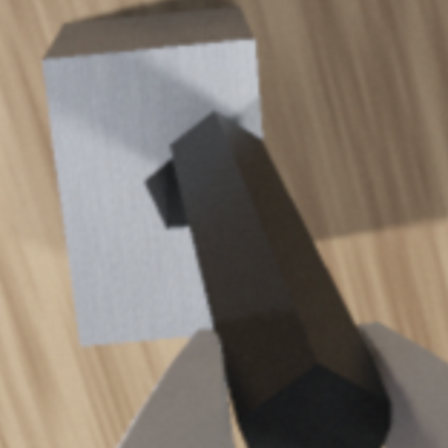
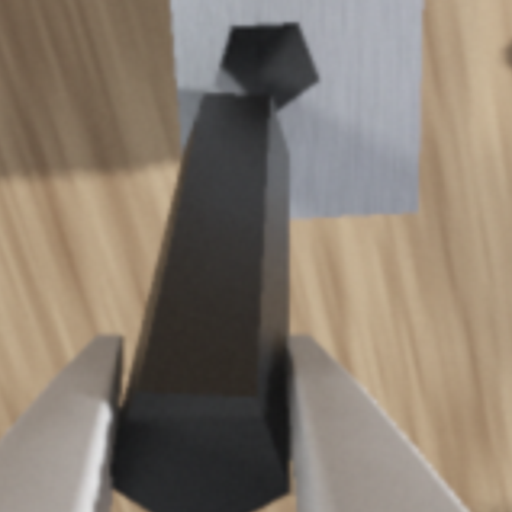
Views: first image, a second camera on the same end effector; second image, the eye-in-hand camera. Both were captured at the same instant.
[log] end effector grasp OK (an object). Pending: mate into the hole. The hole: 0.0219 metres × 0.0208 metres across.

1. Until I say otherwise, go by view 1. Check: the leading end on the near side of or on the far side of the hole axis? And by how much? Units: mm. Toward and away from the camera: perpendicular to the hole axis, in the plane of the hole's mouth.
Near side, 11.1 mm

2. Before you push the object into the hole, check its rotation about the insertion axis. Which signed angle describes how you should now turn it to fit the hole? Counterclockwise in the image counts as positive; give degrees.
+3.2°

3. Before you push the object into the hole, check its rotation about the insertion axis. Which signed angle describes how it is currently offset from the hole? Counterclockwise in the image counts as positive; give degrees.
-3.2°

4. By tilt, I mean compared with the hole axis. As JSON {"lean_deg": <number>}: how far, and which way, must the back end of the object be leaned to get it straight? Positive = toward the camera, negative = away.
{"lean_deg": 3.4}

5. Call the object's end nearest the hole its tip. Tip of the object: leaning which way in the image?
Left

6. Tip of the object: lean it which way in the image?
Right

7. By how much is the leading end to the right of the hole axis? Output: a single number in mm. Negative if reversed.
6.9

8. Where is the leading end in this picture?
[215, 155]

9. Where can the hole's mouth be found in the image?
[190, 190]

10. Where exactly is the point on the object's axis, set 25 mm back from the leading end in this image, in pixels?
[232, 201]

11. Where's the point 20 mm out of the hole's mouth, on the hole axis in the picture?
[192, 223]

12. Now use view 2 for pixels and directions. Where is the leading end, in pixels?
[236, 135]

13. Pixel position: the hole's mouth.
[266, 67]

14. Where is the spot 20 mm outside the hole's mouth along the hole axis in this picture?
[273, 106]

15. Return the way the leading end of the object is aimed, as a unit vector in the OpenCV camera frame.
[0.08, -0.32, 0.94]

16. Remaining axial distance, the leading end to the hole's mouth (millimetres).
8.3 mm

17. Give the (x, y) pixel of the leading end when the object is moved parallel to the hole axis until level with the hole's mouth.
[235, 119]

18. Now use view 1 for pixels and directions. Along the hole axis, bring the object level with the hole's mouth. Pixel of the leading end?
[214, 144]

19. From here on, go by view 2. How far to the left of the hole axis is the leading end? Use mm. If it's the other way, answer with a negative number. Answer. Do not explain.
7.7

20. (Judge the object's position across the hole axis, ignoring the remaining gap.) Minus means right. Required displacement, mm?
-7.7 mm
